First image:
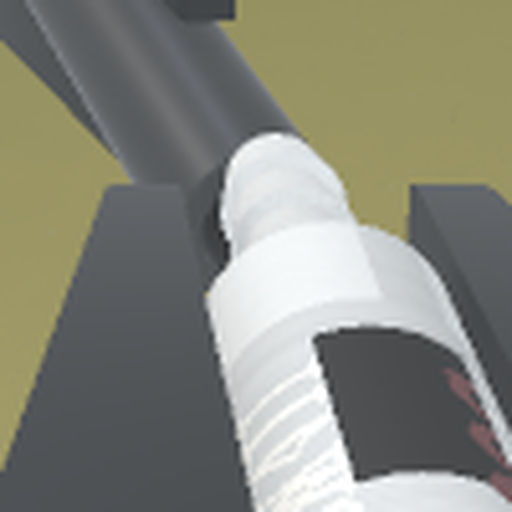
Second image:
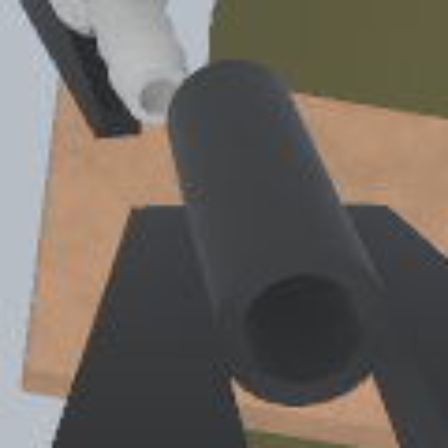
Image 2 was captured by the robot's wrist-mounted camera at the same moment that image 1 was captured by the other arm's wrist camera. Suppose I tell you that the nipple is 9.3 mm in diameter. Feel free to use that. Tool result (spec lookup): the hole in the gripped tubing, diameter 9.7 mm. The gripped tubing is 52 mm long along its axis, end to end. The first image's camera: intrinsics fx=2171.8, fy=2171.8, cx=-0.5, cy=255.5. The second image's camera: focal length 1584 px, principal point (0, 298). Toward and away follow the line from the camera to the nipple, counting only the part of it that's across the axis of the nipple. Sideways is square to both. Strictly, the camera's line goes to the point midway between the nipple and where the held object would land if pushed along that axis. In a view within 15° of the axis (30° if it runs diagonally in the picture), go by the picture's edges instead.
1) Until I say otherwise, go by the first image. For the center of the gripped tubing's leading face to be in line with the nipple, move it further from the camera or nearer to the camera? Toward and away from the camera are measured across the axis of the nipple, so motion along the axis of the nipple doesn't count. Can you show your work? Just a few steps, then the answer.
The first image: leading end at (258, 227), nipple at (273, 178)
The second image: leading end at (230, 120), nipple at (159, 96)
Let g be the gap along the axis, d the offset away from the first image's camera, and s the offset to the right in the first image
s ≈ -2.2 mm
In the first image it looks -3.4 mm out along the axis: 0.39 g - 0.92 d - 0.02 s = -3.4
In the second image it looks 5.4 mm out along the axis: 0.56 g + 0.53 d + 0.64 s = 5.4
Solving: g = 6.1 mm, d = 6.3 mm
Answer: Nearer
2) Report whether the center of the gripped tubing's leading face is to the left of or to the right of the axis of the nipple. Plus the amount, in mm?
2.2 mm left
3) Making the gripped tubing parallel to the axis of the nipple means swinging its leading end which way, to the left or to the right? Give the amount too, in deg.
10° left
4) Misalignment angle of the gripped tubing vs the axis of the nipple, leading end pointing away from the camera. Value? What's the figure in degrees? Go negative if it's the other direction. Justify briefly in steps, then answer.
Leading end at (258, 227)
30 mm back along its center line: (150, 62)
If it were straight, that would be at (223, 102)
The difference has a component of 63.7 px nearer to the camera
At about 10.17 px/mm, that's 63.7 / 10.17 = 6.3 mm
Its tail end leans asin(6.3 / 30) = 12° that way, so its leading end points further from the camera
Answer: +12
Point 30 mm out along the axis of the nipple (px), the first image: (235, 54)
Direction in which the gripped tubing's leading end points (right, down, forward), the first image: [0.23, 0.52, -0.82]
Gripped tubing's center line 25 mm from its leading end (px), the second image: (259, 204)
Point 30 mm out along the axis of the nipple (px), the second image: (222, 255)
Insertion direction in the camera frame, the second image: [-0.13, -0.62, 0.78]
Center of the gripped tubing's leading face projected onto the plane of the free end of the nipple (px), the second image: (217, 91)
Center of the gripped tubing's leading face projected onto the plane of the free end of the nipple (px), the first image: (267, 257)
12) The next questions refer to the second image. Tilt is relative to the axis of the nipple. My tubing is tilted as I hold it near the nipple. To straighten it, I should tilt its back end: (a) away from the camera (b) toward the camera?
a
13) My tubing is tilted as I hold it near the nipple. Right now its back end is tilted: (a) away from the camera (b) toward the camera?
b
